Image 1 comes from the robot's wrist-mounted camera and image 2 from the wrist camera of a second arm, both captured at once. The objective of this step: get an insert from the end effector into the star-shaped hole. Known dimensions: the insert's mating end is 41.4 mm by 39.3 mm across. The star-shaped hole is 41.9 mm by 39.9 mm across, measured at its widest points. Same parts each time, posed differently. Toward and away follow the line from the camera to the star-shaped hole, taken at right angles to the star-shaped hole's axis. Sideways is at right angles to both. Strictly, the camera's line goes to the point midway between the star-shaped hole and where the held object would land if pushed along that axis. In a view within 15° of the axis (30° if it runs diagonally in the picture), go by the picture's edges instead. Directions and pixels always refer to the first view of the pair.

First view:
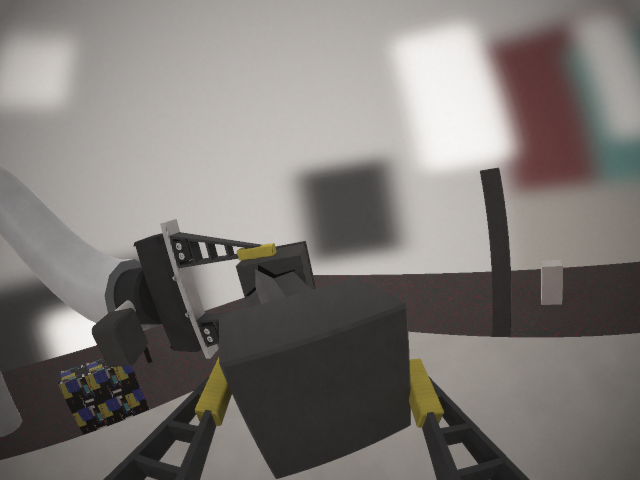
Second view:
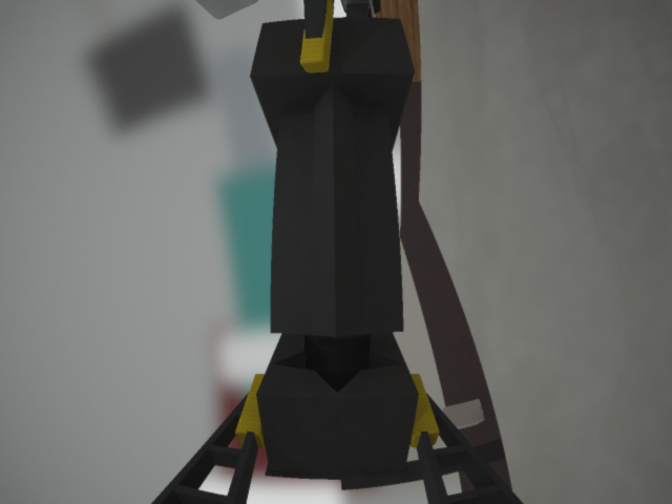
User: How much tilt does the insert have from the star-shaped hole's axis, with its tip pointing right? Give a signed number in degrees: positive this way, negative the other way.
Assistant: -16
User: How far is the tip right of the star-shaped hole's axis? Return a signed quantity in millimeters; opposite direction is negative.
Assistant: -0.1
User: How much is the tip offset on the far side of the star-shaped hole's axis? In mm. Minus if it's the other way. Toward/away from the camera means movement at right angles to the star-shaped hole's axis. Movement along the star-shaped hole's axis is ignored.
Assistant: 0.0
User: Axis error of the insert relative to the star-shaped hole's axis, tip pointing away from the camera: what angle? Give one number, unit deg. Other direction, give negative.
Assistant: 13
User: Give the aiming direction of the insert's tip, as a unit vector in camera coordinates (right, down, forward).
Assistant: [-0.32, -0.14, 0.94]

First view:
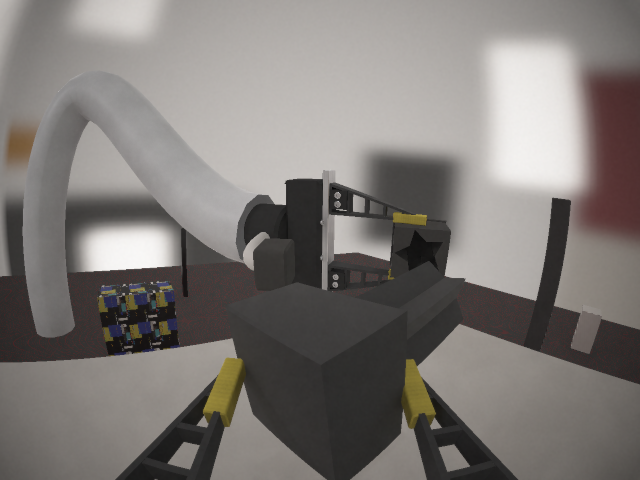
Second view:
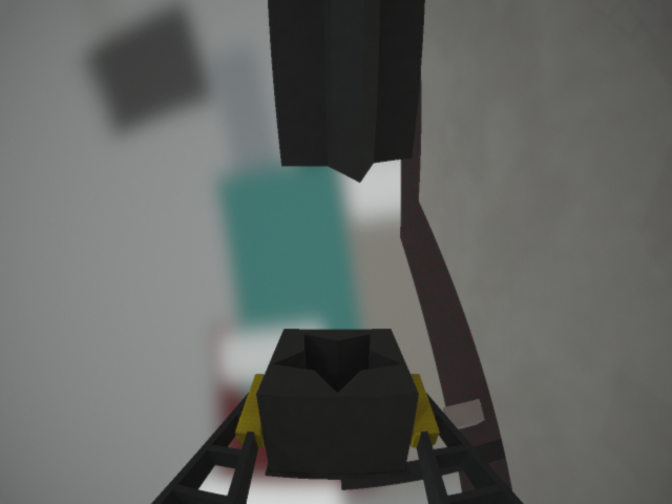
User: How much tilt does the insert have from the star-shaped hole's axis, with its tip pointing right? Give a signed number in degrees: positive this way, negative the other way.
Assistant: 30
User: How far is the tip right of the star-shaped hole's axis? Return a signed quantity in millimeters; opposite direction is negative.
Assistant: 5.8
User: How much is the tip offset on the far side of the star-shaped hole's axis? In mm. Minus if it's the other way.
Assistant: 5.0
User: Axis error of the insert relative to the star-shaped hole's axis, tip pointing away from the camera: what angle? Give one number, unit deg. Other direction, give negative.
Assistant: 14
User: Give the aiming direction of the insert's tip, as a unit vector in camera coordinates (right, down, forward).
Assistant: [0.75, -0.19, 0.64]

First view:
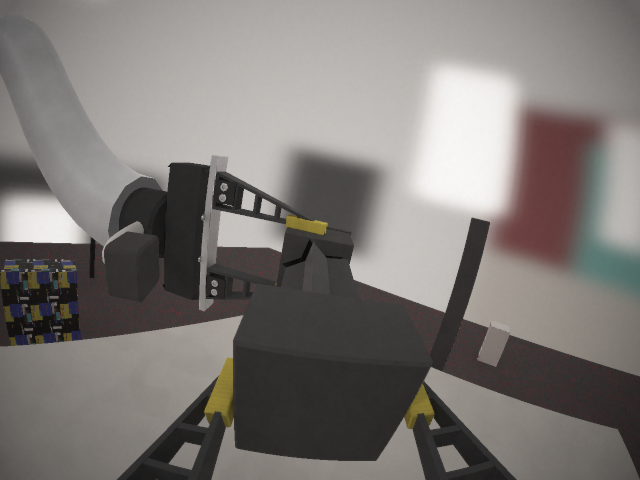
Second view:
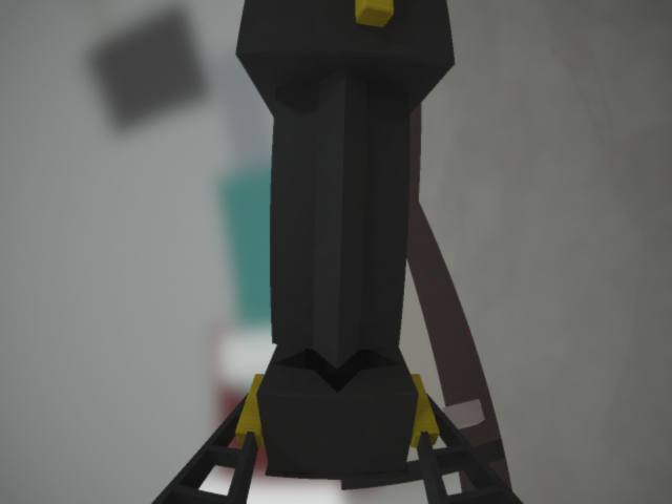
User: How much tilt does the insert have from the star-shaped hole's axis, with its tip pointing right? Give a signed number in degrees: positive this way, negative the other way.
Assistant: -1
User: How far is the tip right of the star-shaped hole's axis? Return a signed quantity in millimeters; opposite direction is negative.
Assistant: 3.3
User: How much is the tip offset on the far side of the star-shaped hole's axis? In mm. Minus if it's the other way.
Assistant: -0.1
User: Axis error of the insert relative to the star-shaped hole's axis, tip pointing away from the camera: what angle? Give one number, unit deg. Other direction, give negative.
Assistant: -2
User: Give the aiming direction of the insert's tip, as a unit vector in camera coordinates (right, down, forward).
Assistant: [-0.01, -0.31, 0.95]

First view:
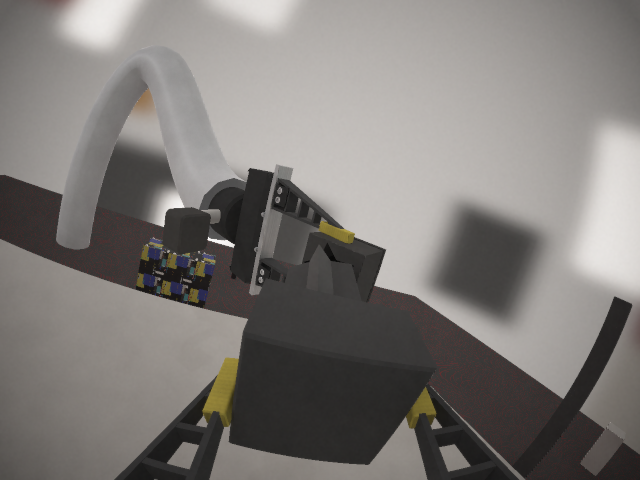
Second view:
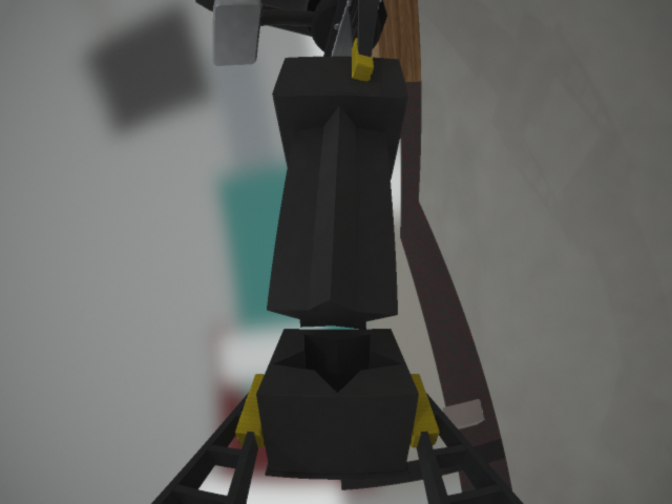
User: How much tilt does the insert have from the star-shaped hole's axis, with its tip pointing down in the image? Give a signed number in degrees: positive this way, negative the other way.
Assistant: -22
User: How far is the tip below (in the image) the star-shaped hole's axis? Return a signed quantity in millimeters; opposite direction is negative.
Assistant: -0.1
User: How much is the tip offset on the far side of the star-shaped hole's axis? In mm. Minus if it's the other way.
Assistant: -2.7
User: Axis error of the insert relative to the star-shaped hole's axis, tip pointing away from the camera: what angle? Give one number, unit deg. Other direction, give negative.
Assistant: 27
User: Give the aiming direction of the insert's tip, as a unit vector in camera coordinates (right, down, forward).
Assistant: [0.01, -0.30, 0.95]
